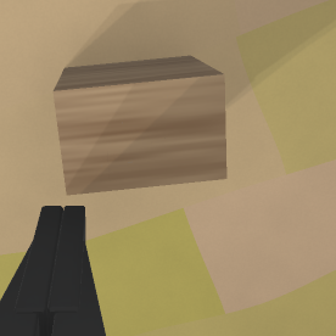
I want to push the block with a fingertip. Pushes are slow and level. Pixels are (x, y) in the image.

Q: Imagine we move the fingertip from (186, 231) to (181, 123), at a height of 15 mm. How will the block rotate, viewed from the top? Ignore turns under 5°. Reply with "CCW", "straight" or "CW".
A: CCW

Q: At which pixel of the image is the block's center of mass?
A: (136, 116)

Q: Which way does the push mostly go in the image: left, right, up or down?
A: up
